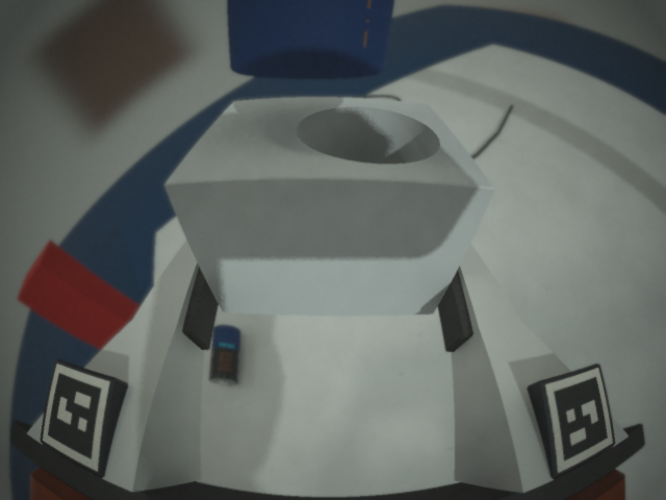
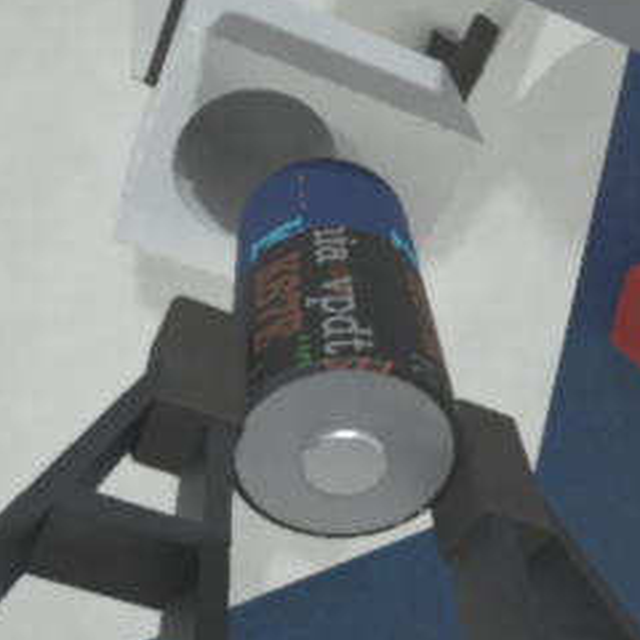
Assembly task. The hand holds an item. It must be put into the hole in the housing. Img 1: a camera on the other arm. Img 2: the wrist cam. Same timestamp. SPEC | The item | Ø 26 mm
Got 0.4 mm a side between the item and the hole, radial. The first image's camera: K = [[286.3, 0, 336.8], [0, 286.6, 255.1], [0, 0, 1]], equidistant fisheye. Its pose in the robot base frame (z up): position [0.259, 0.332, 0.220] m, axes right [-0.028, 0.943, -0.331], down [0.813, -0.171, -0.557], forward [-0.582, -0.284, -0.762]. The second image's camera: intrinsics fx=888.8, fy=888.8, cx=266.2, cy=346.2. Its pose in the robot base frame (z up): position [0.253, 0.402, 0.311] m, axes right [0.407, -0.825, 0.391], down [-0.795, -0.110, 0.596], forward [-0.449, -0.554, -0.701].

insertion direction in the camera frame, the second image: [-0.02, -0.60, 0.80]
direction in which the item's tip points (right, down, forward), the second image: [0.00, -0.58, 0.82]
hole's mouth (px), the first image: (369, 129)
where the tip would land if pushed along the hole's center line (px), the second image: (316, 198)
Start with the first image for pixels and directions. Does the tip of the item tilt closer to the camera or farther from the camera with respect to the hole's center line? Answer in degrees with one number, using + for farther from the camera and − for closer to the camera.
1
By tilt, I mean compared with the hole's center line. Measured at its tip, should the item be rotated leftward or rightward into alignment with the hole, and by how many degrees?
Rightward, 2°
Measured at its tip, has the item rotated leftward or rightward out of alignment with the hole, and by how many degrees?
Leftward, 2°
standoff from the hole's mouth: 12.1 mm
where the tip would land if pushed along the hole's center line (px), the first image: (308, 125)
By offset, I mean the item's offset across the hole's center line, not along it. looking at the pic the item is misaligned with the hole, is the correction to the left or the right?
to the right
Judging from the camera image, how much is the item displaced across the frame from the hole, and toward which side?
11.3 mm toward the left
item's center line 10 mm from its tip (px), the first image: (310, 8)
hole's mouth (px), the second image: (255, 169)
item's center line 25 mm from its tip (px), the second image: (331, 327)
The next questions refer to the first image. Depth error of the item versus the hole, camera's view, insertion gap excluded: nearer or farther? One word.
farther
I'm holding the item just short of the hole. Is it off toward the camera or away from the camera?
It's off away from the camera.
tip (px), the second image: (322, 236)
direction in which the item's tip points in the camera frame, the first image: [-0.07, 0.65, 0.75]
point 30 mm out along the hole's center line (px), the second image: (259, 270)
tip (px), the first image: (307, 63)
